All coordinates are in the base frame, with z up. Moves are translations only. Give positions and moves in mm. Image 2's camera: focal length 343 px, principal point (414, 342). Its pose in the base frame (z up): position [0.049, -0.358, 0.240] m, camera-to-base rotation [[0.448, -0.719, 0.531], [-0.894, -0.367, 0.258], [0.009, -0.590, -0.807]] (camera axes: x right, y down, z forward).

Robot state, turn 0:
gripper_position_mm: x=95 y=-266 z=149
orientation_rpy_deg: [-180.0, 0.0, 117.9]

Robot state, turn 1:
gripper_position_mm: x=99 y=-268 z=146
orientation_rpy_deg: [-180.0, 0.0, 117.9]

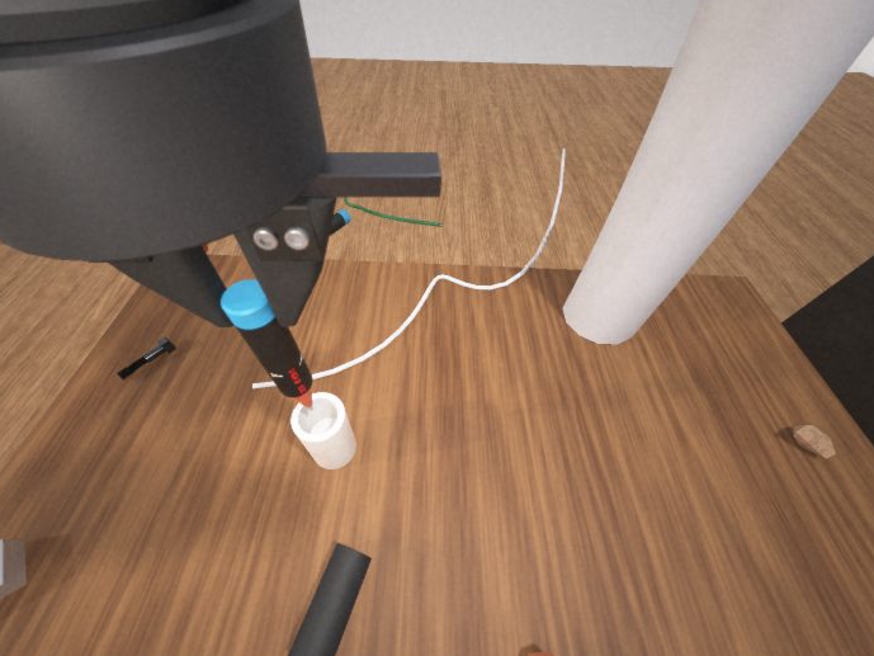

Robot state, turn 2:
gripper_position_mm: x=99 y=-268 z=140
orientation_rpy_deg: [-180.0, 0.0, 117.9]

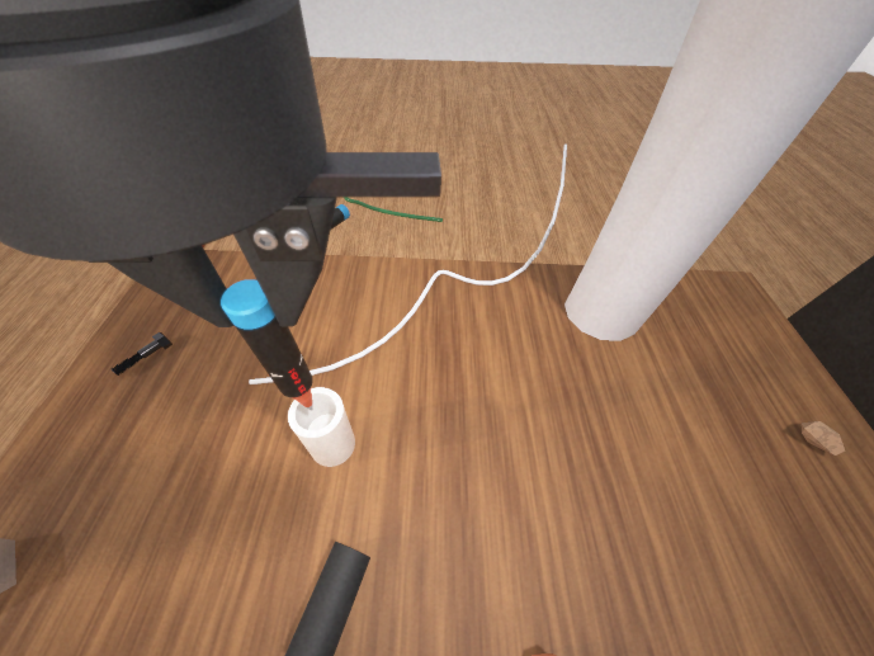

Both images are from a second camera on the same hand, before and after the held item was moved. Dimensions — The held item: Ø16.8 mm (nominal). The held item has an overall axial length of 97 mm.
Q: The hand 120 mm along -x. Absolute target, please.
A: x=-21 y=-268 z=140
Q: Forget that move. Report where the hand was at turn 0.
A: x=95 y=-266 z=149
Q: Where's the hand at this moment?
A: x=99 y=-268 z=140
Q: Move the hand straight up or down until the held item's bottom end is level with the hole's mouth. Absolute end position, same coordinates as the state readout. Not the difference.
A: x=99 y=-268 z=138
